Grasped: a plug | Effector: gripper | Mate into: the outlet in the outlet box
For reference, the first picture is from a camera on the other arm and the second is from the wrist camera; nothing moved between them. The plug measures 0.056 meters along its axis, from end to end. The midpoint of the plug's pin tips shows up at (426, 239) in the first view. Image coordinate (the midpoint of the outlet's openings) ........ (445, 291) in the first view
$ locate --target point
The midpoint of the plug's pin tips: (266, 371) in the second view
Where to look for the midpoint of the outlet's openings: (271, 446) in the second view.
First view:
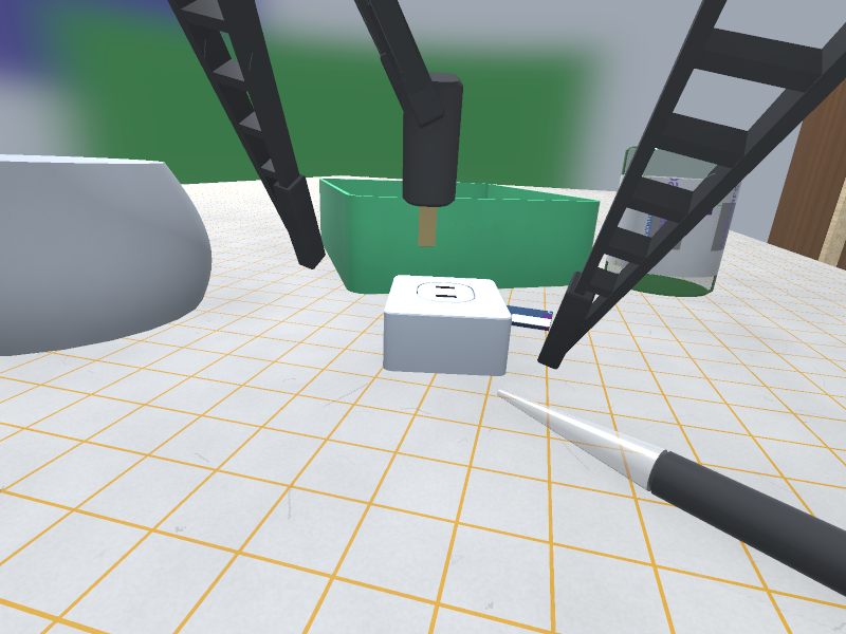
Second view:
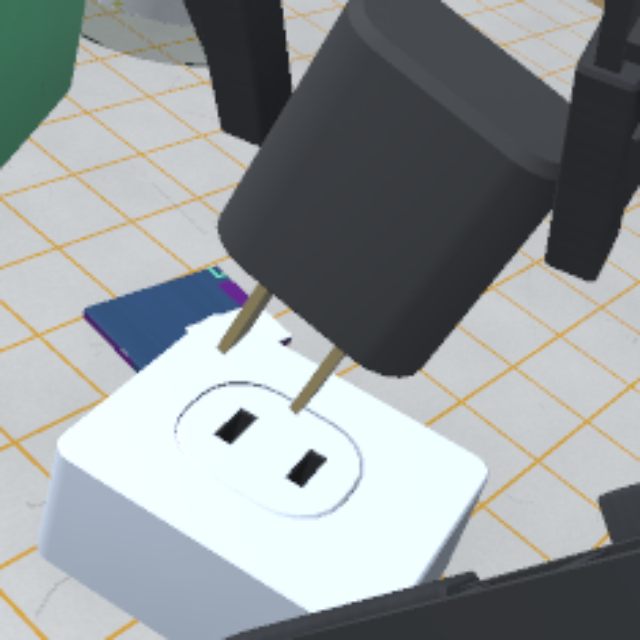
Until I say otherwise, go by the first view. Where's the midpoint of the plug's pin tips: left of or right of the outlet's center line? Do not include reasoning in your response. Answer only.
left
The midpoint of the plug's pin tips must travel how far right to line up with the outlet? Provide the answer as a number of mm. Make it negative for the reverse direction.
8.6
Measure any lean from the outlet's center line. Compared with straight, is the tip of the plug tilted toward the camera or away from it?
The tip is tilted 13.8° away from the camera.
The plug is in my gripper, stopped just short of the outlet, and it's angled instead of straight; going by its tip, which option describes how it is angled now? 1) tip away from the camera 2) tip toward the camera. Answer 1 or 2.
1
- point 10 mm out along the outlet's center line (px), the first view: (447, 267)
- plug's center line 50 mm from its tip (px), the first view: (432, 96)
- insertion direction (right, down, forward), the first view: [-0.04, 0.94, 0.33]
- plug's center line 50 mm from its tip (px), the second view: (452, 108)
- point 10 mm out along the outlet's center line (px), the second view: (287, 398)
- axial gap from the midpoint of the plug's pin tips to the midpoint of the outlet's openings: 20.2 mm
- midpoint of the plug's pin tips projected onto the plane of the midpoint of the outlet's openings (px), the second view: (234, 474)
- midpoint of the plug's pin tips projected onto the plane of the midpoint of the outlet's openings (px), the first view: (424, 289)
